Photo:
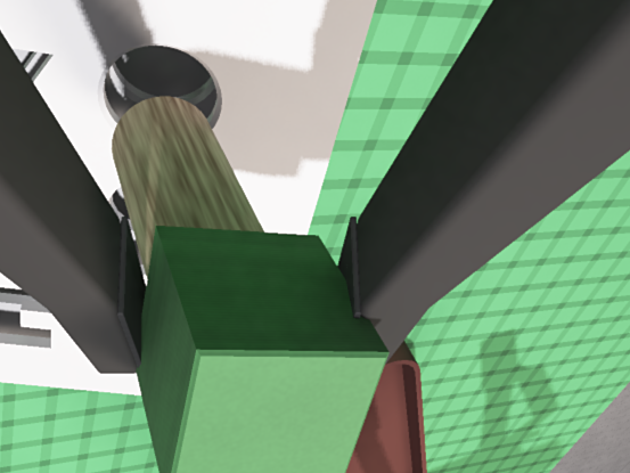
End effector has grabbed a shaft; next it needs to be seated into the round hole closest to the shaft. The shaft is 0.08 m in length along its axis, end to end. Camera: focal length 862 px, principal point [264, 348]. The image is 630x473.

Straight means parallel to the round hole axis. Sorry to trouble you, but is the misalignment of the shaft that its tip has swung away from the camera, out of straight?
Yes
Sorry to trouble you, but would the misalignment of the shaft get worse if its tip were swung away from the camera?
Yes
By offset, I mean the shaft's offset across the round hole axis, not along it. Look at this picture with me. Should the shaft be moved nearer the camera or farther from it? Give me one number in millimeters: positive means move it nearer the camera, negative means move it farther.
+1.4 mm
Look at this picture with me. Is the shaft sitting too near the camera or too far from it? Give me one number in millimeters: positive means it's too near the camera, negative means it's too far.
-1.4 mm
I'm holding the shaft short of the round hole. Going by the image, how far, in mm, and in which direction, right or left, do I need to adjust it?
1.3 mm, left
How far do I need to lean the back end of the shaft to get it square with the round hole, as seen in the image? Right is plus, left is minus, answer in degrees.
-12°
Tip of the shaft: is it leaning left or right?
Left.
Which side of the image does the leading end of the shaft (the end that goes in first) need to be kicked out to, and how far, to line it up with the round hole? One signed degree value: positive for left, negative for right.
-12°
